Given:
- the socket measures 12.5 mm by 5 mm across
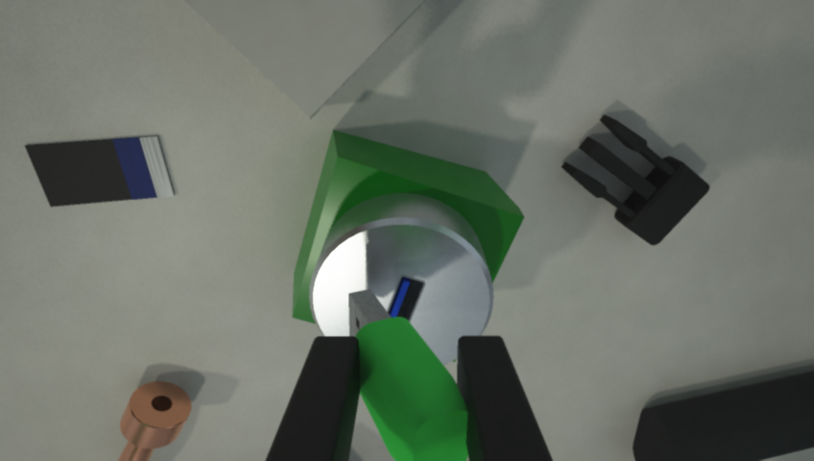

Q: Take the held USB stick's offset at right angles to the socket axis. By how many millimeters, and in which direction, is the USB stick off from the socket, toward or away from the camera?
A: 2.1 mm toward the camera
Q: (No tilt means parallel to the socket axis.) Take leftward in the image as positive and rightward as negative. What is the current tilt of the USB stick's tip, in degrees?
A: 24°
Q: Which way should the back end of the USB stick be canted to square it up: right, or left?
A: It should be canted left.
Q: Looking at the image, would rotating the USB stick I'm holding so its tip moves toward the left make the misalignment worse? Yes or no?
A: Yes
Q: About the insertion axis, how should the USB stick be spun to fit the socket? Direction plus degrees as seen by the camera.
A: CW 17°
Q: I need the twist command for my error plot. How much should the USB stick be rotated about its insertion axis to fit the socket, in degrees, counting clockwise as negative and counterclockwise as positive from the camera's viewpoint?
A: -17°
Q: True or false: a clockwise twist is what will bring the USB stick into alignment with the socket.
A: True
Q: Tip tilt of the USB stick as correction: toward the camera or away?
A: As correction, the tip should be tilted 4° toward the camera.
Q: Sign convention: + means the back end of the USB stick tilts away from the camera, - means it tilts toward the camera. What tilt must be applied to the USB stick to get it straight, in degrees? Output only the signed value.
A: +4
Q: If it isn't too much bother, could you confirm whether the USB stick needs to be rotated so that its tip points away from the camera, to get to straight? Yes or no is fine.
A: No
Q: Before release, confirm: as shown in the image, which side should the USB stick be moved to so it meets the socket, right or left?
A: Right
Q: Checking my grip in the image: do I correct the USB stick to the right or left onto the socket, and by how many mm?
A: Right, 8.7 mm
